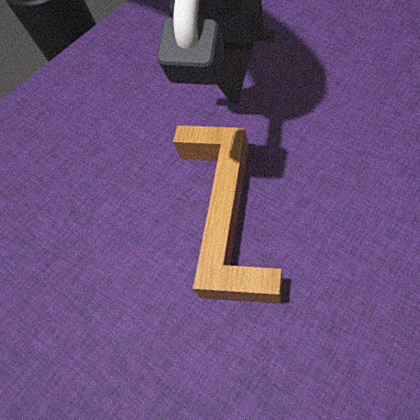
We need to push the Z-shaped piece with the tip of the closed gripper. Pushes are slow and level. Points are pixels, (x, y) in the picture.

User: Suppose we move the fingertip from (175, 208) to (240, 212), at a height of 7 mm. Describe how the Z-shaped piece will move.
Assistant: It slides along with almost no turn.
